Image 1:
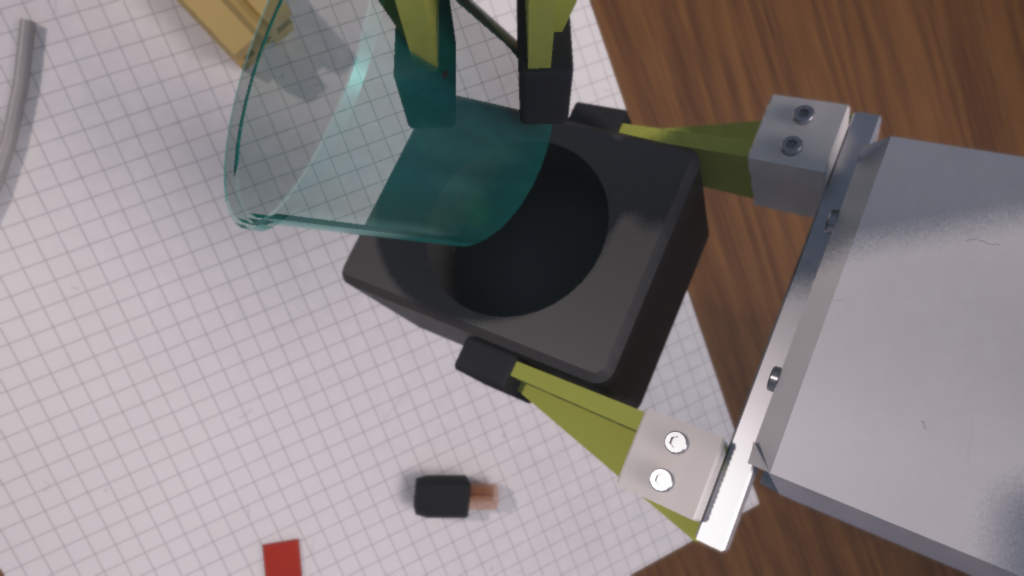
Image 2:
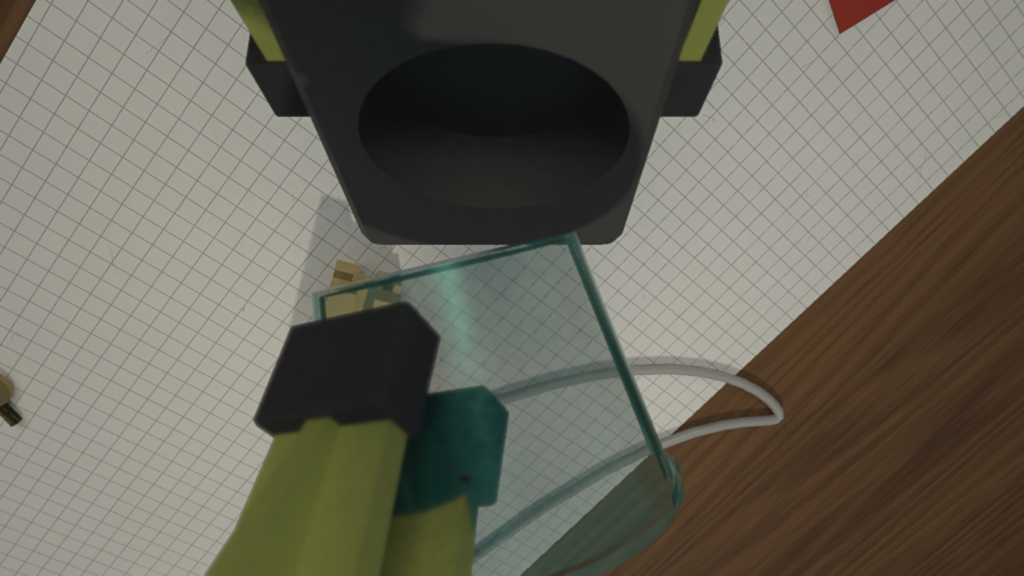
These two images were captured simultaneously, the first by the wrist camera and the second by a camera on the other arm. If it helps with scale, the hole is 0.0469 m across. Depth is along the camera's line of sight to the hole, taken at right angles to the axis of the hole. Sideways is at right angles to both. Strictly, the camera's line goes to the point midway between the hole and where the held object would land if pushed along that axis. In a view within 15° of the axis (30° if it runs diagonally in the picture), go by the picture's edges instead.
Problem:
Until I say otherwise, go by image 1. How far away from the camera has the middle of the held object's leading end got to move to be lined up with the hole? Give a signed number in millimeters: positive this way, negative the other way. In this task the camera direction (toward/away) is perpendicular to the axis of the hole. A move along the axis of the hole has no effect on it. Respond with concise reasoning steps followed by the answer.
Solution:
Image 1: leading end at [482, 148], hole at [513, 225]
Image 2: leading end at [445, 261], hole at [494, 140]
Let g be the gap along the axis, d the offset away from image 1's camera, and s the offset to the right in image 1
s ≈ 4.6 mm
In image 1 it looks 17.6 mm out along the axis: 0.51 g + 0.86 d - 0.02 s = 17.6
In image 2 it looks 19.9 mm out along the axis: 0.81 g + 0.5 d - 0.3 s = 19.9
Solving: g = 21.4 mm, d = 7.9 mm
So: -7.9

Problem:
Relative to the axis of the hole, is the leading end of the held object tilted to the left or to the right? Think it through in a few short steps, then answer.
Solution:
Leading end at [482, 148]
30 mm back along its center line: [360, 94]
If it were straight, that would be at [423, 63]
The difference has a component of 69.8 px to the left
At about 5.37 px/mm, that's 69.8 / 5.37 = 13.0 mm
Its rear end leans asin(13.0 / 30) = 26° that way, so its leading end points to the right
So: Right
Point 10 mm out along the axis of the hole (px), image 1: [500, 207]
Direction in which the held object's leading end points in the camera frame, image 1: [0.75, 0.21, 0.62]
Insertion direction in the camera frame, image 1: [0.32, 0.32, 0.89]
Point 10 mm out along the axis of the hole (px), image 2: [493, 190]
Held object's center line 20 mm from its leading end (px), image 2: [472, 375]
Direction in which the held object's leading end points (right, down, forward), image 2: [-0.23, -0.97, -0.08]
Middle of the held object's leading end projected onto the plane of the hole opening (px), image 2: [450, 154]
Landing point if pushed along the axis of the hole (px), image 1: [512, 192]

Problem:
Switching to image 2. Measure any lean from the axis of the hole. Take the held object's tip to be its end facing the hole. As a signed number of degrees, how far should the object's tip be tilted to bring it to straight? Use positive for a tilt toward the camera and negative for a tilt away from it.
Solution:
-27°

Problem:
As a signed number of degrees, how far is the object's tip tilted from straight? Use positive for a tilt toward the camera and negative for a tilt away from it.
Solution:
+27°
